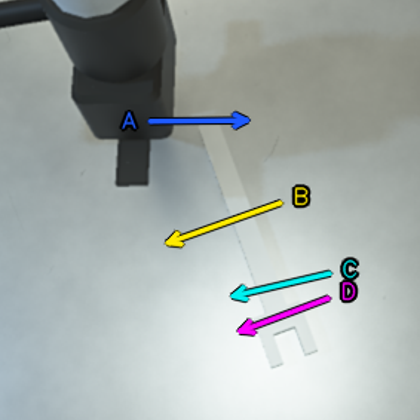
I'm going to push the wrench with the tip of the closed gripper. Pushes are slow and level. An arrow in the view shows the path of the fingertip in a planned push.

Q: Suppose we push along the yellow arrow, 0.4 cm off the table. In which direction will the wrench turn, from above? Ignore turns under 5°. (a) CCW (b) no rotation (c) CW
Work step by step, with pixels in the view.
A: The push goes from [280, 203] to [168, 242].
In the view, it goes mostly left.
The center of mass is at [252, 245].
The push's line passes above the center of mass.
Pushing left, above the center of mass, turns it counterclockwise.
Answer: a
